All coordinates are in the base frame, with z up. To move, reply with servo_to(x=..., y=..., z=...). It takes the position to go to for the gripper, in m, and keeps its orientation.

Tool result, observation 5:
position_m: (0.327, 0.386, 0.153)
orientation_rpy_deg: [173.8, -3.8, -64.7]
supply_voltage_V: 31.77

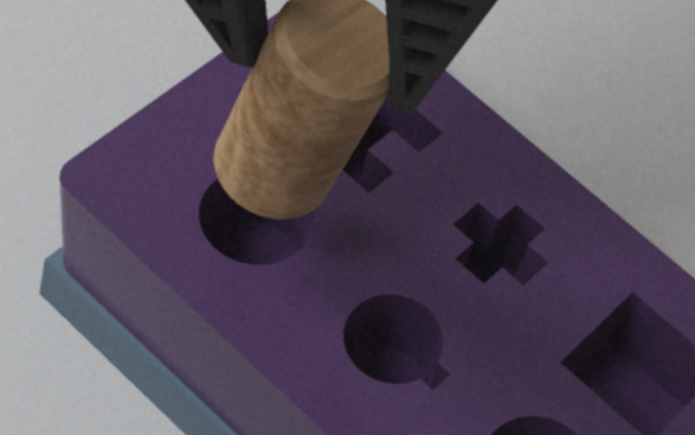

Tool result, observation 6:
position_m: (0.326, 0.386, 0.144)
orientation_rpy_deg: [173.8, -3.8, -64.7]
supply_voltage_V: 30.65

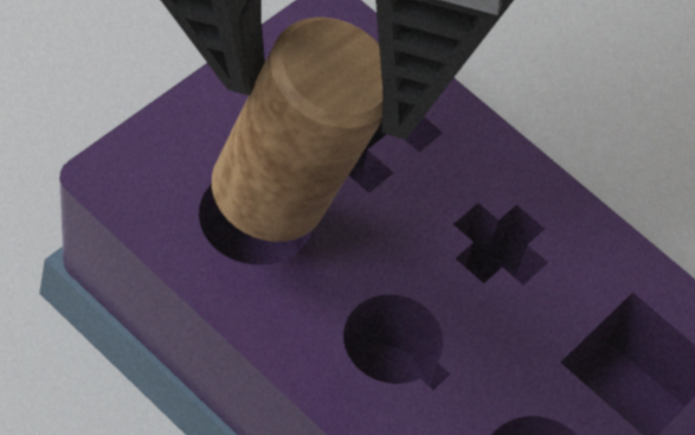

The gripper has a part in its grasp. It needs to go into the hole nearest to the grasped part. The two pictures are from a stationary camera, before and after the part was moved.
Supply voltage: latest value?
30.65 V
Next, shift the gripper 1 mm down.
servo_to(x=0.326, y=0.386, z=0.143)
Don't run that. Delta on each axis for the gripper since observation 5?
(-0.001, 0.000, -0.009)
